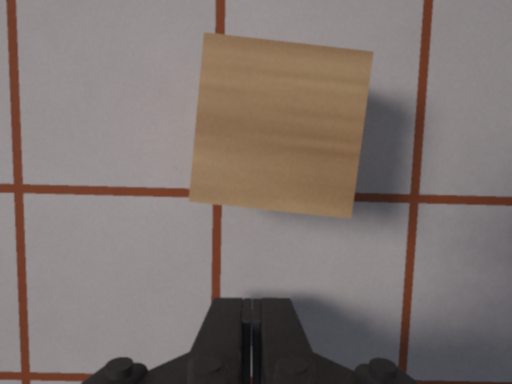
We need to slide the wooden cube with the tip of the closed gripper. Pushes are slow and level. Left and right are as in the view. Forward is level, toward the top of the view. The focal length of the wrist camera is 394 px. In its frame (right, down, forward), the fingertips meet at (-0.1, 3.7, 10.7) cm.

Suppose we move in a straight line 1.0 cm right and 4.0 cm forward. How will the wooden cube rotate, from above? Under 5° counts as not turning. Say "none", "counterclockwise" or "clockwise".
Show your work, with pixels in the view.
The push goes from (251, 329) to (290, 184).
In the view, it goes mostly up.
The center of mass is at (274, 131).
The push's line passes right of the center of mass.
Pushing up, right of the center of mass, turns it counterclockwise.
Answer: counterclockwise

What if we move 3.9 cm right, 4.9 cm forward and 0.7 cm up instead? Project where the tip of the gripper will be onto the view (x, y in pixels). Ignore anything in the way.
(410, 148)

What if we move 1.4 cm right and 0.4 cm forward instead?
(302, 315)
